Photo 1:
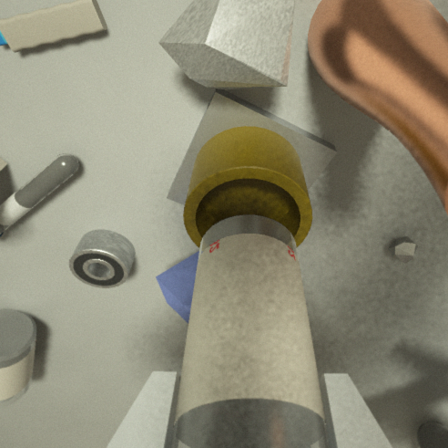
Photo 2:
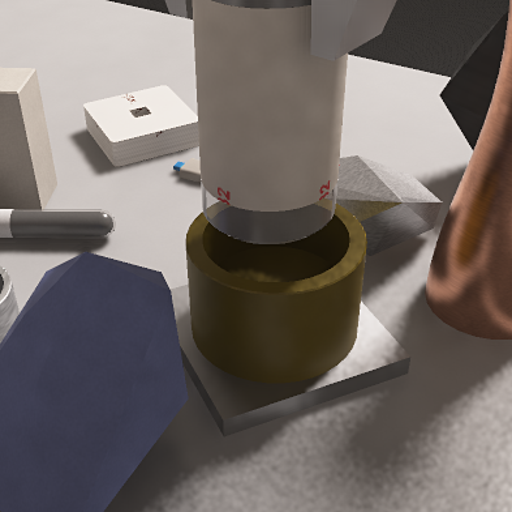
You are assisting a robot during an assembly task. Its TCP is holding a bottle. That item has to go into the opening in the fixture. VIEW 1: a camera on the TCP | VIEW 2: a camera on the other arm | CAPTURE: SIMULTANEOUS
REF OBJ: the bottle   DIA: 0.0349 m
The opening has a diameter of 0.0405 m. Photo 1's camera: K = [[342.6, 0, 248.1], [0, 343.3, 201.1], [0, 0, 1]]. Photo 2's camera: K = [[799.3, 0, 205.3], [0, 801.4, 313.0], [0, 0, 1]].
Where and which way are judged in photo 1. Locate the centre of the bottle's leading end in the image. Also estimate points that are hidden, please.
(248, 247)

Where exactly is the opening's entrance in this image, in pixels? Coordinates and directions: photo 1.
(247, 222)

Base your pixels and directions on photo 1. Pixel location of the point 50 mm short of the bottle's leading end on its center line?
(249, 390)

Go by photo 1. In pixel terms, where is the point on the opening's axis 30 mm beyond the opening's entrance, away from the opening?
(248, 284)

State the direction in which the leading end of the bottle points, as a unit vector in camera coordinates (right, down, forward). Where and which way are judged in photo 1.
[-0.01, -0.61, 0.79]

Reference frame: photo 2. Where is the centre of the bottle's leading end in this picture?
(268, 210)

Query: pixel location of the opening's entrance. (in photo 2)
(275, 236)

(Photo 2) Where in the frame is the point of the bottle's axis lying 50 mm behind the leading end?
(271, 21)

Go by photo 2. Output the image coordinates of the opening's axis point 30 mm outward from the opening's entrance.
(277, 138)

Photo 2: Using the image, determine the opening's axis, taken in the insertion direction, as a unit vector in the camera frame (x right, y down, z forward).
[0.04, 0.76, 0.65]

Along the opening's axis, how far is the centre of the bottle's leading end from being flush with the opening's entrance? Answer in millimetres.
10.5 mm

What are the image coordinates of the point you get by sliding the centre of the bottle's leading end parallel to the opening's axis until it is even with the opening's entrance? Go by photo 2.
(268, 242)

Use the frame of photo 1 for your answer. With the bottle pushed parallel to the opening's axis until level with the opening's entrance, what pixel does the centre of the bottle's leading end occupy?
(248, 228)

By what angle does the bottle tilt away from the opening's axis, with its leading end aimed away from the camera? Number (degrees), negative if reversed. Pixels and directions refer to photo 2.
0

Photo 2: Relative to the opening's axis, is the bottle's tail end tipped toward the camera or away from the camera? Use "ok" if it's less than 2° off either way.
ok

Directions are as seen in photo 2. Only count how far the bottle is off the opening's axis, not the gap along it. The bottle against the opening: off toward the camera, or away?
toward the camera

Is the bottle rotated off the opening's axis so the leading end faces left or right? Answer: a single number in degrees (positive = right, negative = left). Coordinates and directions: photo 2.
0

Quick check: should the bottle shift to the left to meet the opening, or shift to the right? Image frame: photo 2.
It should shift to the right.

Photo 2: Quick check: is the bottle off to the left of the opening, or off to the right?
It's off to the left.
